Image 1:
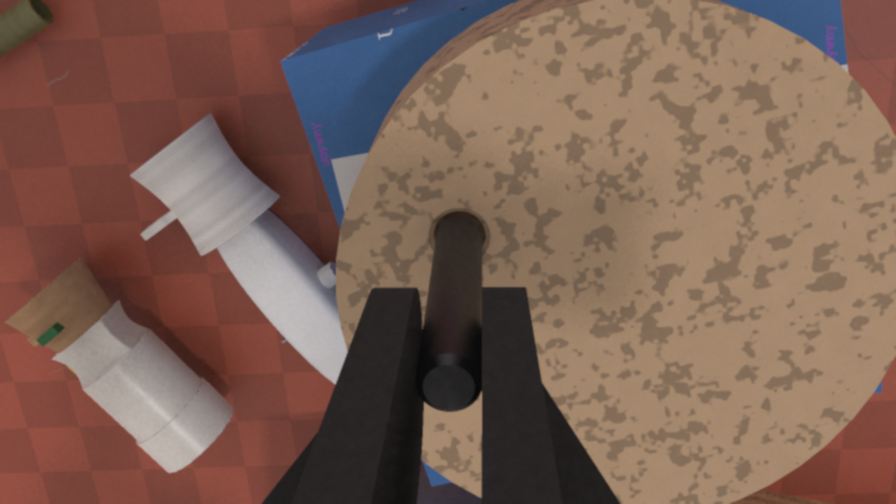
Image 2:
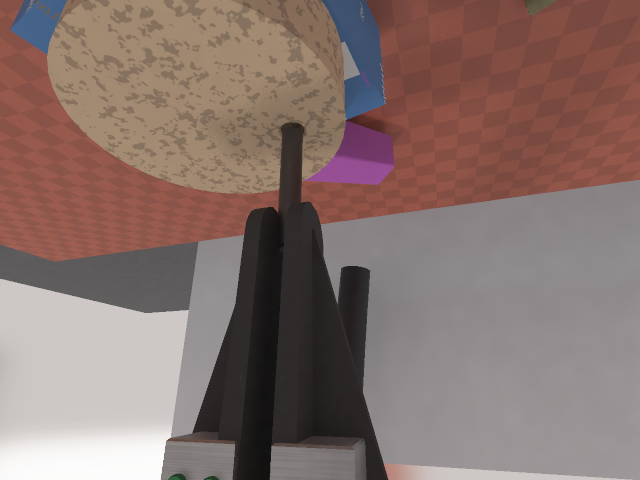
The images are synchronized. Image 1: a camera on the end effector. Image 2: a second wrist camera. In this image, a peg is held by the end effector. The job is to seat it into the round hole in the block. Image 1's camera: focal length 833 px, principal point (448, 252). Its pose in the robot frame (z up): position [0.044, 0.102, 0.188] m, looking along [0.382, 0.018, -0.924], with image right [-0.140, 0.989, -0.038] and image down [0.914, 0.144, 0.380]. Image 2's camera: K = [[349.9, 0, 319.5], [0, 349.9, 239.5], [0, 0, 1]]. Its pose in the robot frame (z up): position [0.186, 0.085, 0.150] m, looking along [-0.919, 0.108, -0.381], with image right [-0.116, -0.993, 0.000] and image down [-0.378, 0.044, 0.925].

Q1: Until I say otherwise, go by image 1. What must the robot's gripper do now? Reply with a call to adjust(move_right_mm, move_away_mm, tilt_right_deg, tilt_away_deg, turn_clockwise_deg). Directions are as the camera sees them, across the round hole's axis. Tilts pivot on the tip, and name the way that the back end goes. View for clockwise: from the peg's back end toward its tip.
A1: adjust(0.0, 0.0, 0, 0, 0)
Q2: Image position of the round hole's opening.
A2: (459, 237)
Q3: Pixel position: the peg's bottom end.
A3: (459, 237)
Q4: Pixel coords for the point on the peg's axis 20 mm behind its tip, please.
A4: (455, 293)
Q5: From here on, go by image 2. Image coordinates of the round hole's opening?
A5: (292, 131)
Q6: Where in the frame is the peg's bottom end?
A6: (292, 132)
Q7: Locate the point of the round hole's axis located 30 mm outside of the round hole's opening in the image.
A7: (289, 209)
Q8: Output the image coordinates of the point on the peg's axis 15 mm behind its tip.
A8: (291, 169)
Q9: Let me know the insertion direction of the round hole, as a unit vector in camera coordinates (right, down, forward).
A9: [0.00, -0.92, 0.38]
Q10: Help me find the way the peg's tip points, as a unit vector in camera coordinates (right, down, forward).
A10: [0.00, -0.92, 0.38]
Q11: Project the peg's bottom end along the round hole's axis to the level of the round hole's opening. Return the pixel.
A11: (292, 131)
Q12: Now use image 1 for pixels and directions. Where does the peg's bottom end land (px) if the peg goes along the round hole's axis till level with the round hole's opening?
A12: (459, 237)
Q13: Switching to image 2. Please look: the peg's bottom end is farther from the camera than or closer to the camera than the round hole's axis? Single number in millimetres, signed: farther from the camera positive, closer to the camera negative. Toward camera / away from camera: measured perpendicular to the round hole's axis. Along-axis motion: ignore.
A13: 0.0
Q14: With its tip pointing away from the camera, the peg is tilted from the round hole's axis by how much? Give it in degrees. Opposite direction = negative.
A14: 0
